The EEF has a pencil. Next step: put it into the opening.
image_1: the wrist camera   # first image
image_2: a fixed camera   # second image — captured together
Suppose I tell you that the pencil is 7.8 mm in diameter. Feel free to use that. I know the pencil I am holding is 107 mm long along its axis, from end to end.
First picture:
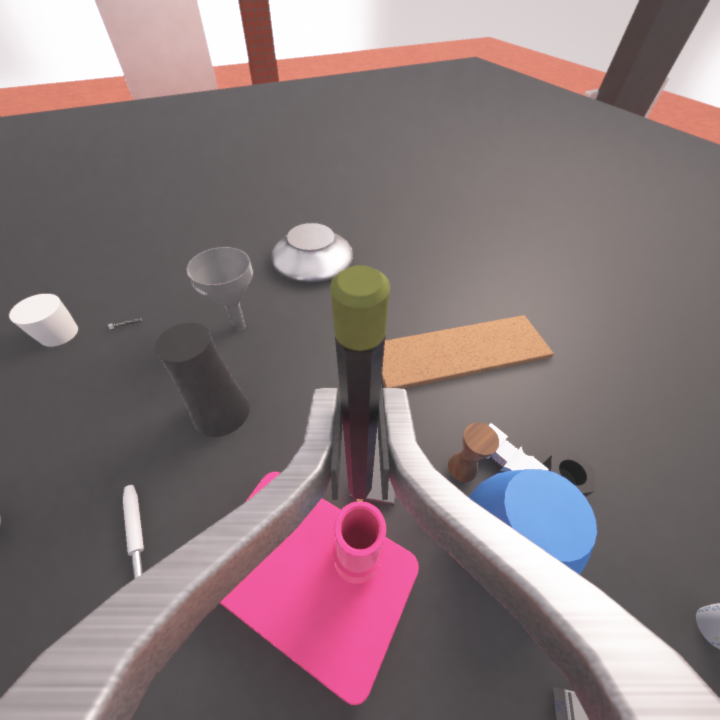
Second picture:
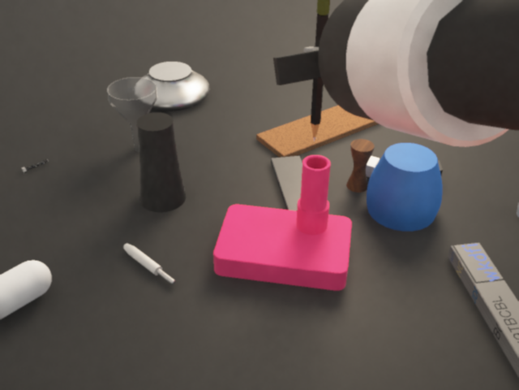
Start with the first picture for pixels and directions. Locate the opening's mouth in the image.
(360, 527)
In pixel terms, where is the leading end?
(360, 501)
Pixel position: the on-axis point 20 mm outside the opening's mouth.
(361, 513)
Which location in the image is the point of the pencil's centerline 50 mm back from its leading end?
(360, 449)
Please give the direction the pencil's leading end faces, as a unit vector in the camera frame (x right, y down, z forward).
[0.00, 0.59, 0.81]
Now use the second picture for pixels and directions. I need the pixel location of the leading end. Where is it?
(314, 141)
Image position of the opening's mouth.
(316, 162)
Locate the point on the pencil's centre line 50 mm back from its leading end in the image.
(318, 79)
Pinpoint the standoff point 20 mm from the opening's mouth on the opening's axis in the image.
(318, 139)
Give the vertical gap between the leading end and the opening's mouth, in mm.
15.0 mm
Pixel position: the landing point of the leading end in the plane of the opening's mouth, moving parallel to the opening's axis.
(312, 158)
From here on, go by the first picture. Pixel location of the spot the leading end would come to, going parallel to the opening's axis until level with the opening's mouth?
(359, 513)
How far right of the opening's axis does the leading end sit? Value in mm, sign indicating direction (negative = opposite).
-0.4
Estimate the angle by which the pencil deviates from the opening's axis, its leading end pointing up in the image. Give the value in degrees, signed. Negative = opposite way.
+3
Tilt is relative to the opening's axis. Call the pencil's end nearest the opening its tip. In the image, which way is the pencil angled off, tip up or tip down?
Tip up
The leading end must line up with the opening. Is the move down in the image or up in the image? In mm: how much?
down, 5.5 mm
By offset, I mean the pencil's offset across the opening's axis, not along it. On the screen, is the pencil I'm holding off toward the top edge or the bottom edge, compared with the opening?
top
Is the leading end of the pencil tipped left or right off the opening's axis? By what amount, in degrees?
right, 1°
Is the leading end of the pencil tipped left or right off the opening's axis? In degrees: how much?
right, 1°
